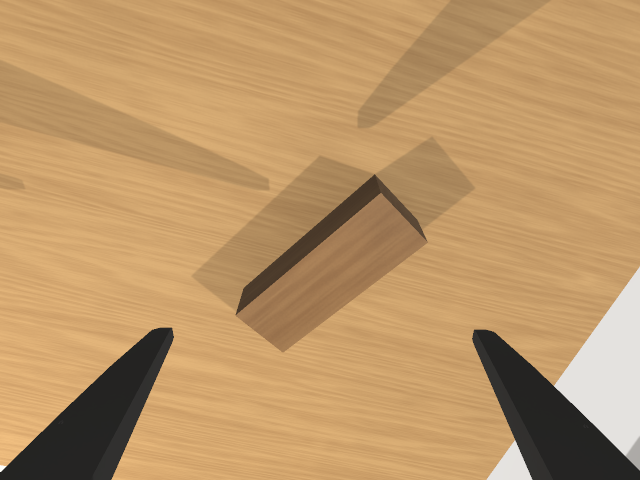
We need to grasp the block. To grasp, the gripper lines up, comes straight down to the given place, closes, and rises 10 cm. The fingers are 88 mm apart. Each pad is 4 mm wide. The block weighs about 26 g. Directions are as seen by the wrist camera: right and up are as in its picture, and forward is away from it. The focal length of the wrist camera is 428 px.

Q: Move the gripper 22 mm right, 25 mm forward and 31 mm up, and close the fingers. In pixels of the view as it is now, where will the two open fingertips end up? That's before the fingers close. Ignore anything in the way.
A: (260, 228) and (511, 229)

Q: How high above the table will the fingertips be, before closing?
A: 27 mm

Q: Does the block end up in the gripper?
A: No.

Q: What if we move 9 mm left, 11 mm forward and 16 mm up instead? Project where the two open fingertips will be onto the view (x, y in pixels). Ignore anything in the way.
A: (157, 275) and (434, 276)

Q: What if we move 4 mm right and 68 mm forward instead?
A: (232, 300) and (427, 301)

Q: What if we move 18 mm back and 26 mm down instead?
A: (147, 452) and (499, 455)

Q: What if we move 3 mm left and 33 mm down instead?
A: (161, 446) and (461, 448)
